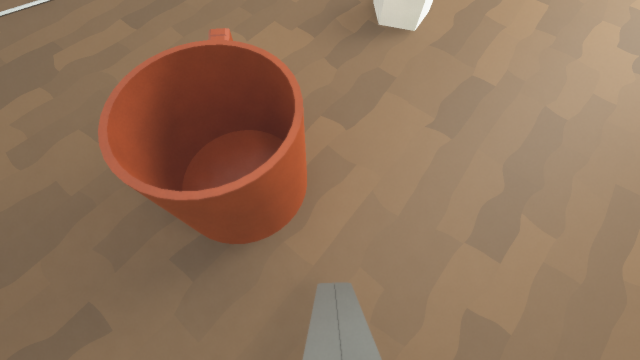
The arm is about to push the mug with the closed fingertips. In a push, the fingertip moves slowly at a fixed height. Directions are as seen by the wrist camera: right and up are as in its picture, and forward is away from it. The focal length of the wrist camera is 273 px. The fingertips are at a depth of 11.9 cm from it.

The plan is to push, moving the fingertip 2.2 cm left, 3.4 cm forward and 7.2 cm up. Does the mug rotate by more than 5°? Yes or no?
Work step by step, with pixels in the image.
The push goes from (334, 285) to (292, 133).
In the image, it goes mostly up.
The center of mass is at (232, 150). Projected to the push's height, it's at (225, 138).
The push's line passes right of the center of mass.
Pushing up, right of the center of mass, turns it counterclockwise.
Answer: Yes

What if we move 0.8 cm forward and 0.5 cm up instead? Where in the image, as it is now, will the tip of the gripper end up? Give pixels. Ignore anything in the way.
(333, 269)

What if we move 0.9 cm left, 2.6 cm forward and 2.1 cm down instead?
(314, 306)

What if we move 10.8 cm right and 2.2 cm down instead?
(580, 335)
